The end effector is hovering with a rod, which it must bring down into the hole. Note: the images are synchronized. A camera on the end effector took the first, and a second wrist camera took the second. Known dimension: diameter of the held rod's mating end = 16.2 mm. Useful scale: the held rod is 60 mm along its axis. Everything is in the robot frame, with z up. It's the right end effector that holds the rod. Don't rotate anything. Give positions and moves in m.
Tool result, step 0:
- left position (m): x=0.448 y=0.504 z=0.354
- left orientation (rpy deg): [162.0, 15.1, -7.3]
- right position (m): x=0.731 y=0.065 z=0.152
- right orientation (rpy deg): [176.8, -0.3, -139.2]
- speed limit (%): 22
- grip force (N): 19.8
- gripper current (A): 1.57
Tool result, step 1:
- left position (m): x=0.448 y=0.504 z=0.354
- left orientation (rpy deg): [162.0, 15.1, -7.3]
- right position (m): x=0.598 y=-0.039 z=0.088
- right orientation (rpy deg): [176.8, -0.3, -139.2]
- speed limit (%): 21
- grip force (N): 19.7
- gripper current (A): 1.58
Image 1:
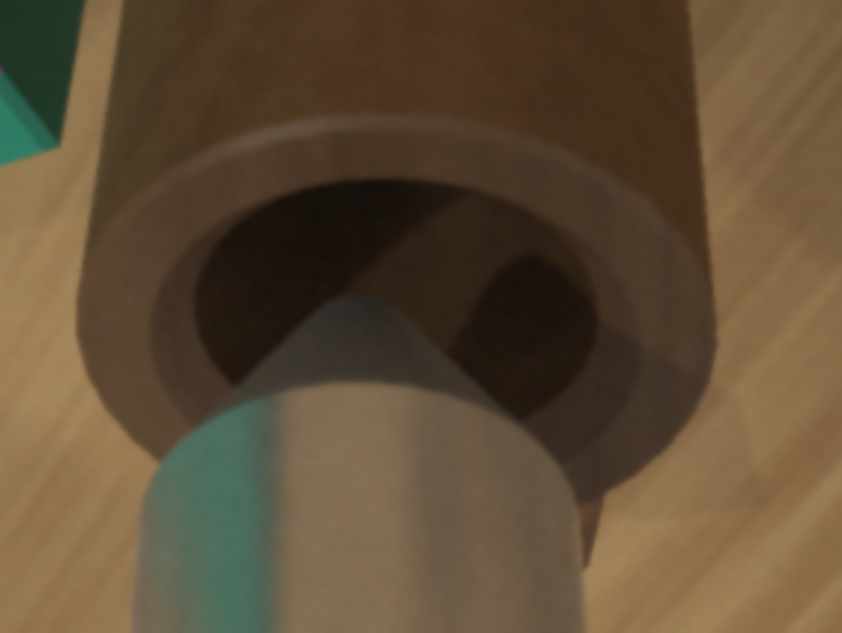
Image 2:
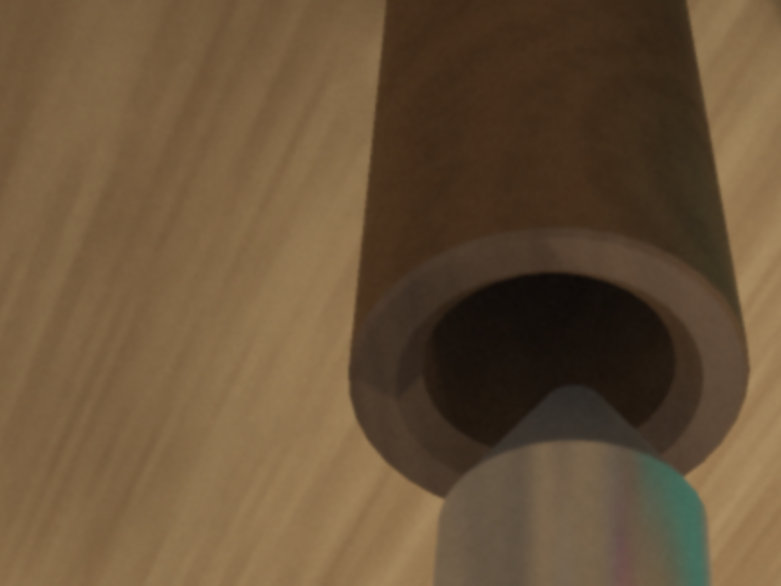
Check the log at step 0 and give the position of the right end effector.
x=0.731 y=0.065 z=0.152
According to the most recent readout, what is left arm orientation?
[162.0, 15.1, -7.3]
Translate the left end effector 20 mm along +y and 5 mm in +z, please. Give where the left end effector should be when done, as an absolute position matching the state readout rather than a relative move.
x=0.448 y=0.524 z=0.359
